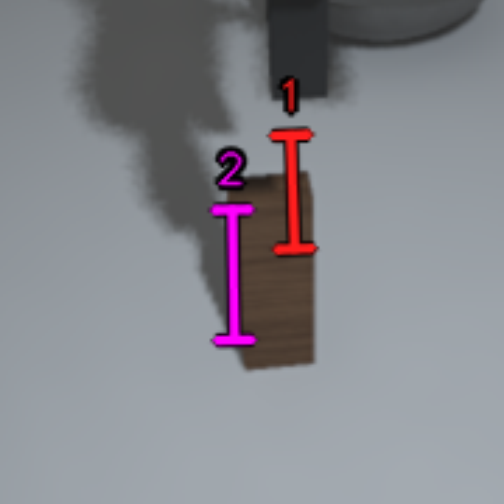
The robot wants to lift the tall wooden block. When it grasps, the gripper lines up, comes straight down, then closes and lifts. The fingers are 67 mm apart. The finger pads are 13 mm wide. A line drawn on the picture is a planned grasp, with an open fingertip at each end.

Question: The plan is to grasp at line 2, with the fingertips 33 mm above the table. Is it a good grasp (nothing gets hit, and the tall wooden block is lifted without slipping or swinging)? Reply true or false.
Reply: true
